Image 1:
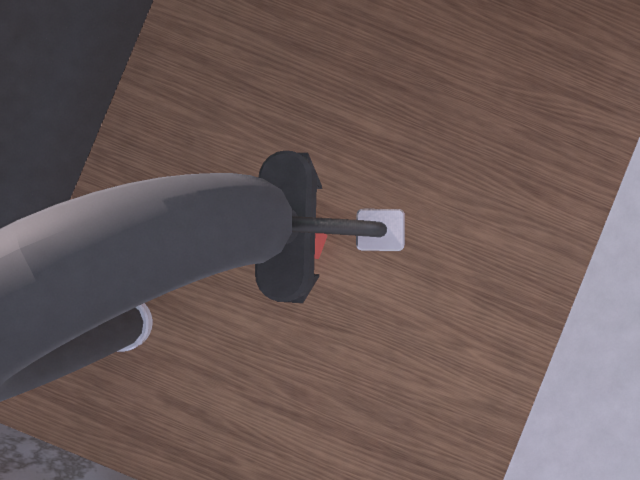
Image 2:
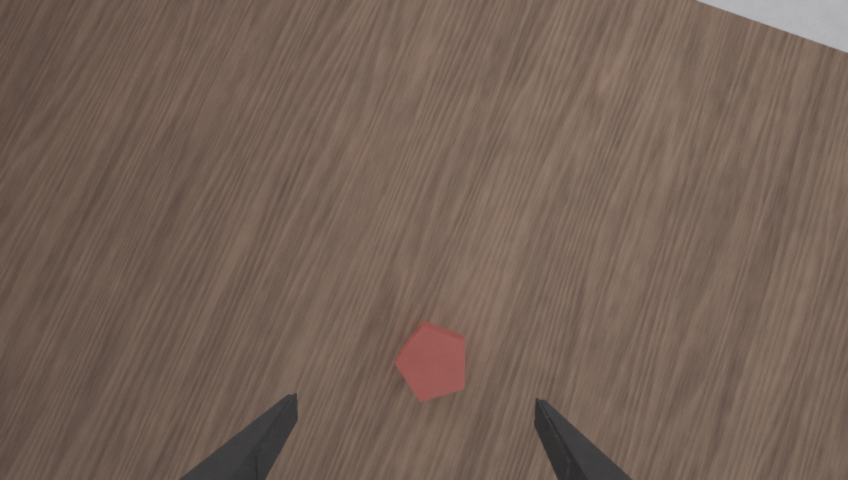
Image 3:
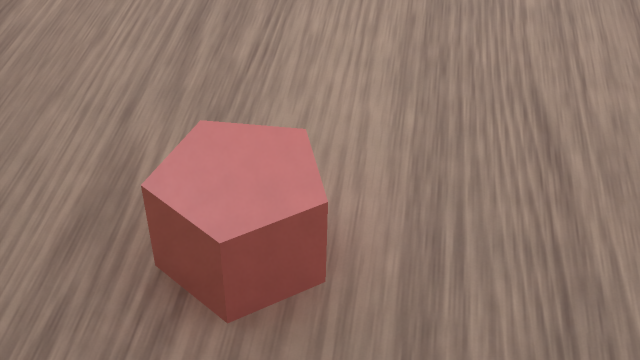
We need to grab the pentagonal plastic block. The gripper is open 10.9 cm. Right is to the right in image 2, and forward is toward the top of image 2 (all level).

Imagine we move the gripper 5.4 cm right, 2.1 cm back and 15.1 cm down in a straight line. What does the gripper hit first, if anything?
The pentagonal plastic block
